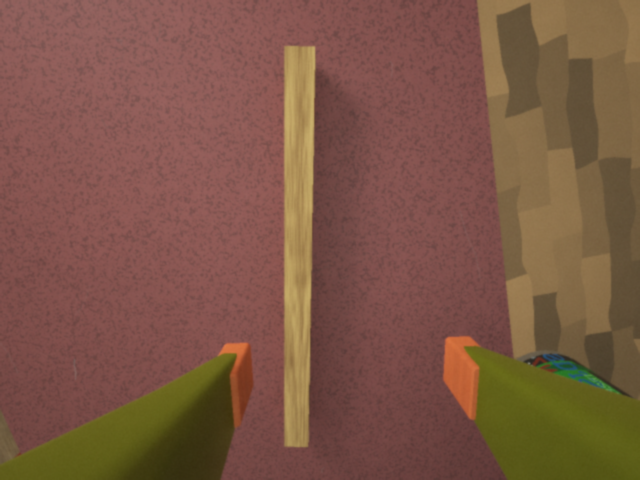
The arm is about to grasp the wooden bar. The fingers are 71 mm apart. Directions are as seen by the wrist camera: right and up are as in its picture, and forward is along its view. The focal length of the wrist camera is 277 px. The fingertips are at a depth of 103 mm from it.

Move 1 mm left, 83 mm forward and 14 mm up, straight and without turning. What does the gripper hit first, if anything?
Nothing

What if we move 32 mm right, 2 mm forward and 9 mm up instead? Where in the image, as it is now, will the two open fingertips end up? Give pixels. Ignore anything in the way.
(337, 337) and (525, 332)

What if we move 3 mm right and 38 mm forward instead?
(276, 331) and (416, 327)

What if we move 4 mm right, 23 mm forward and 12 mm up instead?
(273, 315) and (429, 310)

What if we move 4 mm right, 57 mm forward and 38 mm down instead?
(283, 386) and (406, 382)

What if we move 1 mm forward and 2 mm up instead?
(253, 358) and (442, 352)

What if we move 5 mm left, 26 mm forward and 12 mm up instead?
(255, 312) and (407, 308)

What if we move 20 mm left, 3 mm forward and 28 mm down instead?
(202, 434) and (388, 428)

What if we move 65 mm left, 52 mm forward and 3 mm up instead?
(158, 317) and (286, 313)
